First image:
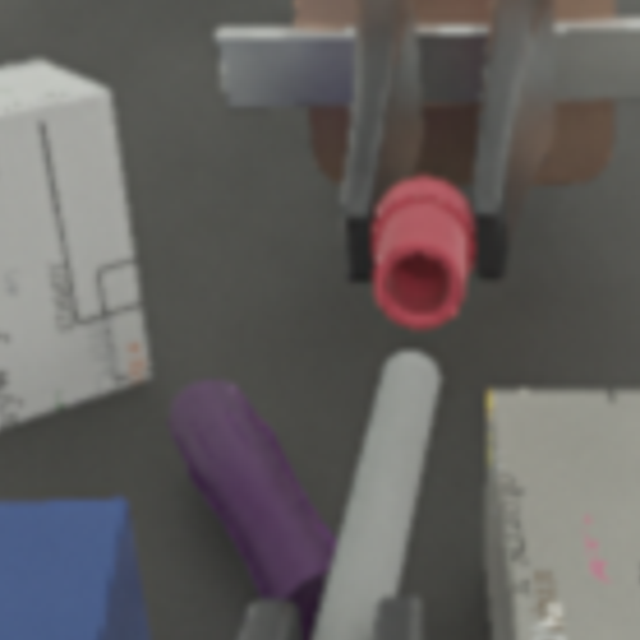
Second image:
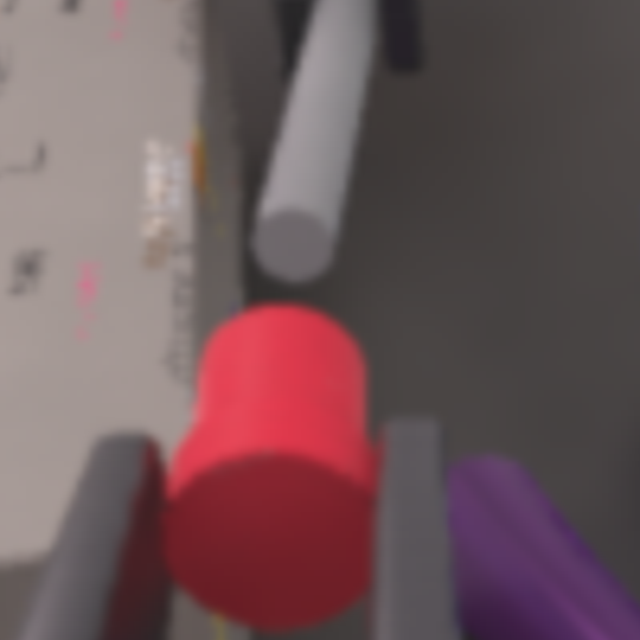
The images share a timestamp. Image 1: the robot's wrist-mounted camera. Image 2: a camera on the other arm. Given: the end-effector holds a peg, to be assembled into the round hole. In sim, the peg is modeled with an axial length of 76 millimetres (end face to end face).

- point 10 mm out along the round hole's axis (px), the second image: (286, 316)
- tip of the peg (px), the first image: (411, 377)
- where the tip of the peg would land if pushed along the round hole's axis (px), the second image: (284, 395)
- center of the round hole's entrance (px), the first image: (418, 286)
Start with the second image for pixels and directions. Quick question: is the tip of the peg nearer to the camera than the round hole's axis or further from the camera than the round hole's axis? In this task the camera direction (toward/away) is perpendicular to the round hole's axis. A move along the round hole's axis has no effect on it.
further
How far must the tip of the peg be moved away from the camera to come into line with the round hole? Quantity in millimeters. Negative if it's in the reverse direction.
-1.9
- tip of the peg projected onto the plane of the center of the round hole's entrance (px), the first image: (420, 299)
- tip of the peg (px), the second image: (293, 244)
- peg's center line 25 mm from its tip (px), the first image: (388, 474)
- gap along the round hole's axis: 27.2 mm
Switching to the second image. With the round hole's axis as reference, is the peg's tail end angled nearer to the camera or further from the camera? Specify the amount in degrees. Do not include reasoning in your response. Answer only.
further, 2.1°
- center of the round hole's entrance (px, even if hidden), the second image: (283, 376)
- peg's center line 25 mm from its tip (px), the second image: (316, 144)
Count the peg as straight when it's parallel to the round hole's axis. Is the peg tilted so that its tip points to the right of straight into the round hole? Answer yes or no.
no
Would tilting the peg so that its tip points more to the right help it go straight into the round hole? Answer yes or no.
yes
